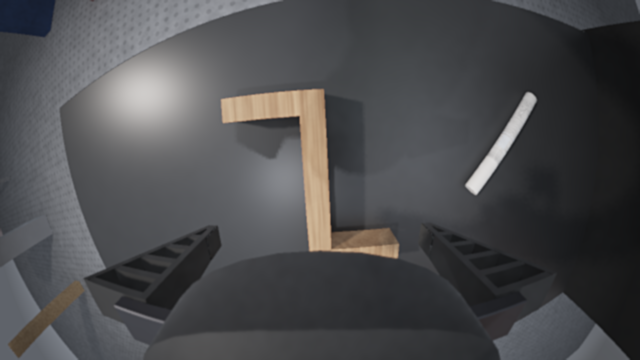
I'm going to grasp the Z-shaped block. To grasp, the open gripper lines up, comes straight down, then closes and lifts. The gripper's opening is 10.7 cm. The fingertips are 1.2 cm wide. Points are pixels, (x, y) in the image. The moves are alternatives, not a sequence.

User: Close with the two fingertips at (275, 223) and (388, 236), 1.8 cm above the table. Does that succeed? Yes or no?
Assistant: No

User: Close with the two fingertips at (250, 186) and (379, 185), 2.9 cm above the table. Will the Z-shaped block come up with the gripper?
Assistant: Yes.

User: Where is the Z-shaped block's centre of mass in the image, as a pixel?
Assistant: (316, 182)
